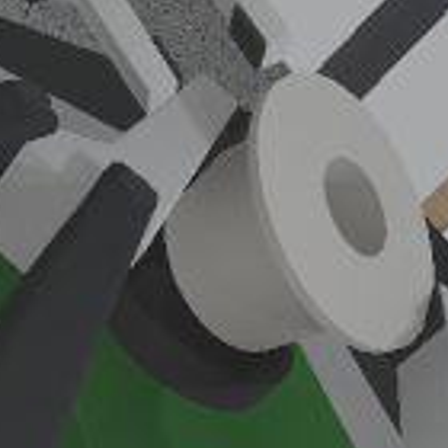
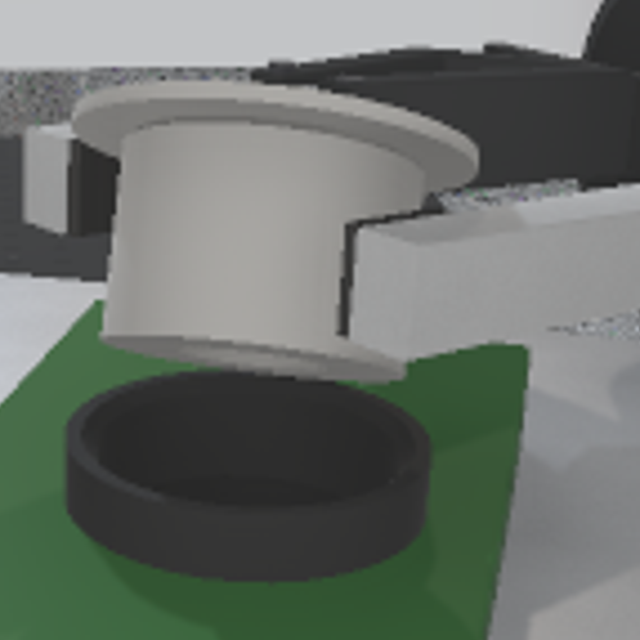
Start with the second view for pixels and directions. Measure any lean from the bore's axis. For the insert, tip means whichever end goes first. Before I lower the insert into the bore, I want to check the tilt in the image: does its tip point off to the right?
No

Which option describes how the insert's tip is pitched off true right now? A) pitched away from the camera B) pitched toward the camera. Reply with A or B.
B

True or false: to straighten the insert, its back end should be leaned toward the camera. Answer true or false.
true
